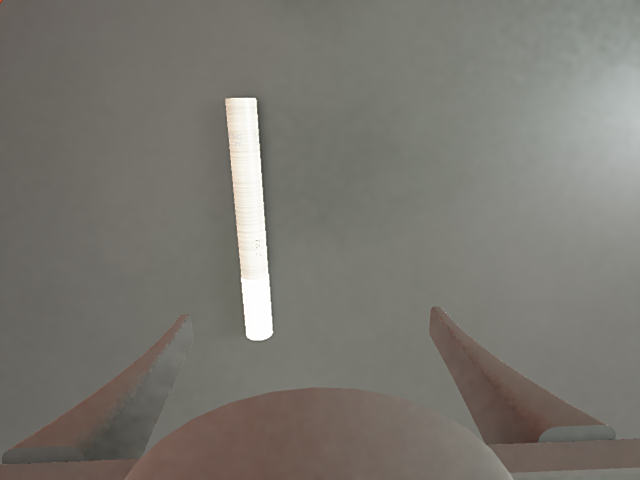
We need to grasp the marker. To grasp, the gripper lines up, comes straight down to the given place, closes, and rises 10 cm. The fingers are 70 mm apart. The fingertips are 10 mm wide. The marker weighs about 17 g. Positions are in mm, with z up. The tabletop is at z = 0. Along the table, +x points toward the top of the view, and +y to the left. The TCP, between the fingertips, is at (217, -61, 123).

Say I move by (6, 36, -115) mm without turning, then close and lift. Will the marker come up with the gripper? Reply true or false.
true

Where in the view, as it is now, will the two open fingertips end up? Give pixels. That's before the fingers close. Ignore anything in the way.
(184, 215) and (307, 212)

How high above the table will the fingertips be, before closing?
8 mm

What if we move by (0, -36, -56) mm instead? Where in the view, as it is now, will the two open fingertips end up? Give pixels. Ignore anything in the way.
(313, 259) and (472, 255)

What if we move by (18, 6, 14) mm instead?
(141, 291) and (428, 283)

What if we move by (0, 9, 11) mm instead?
(143, 350) and (407, 341)

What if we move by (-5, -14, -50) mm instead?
(260, 277) and (424, 272)

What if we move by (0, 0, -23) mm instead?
(211, 293) and (409, 287)

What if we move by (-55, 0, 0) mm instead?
(208, 472) and (415, 463)

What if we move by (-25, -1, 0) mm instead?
(204, 397) and (426, 389)

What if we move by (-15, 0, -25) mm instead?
(215, 329) and (405, 323)
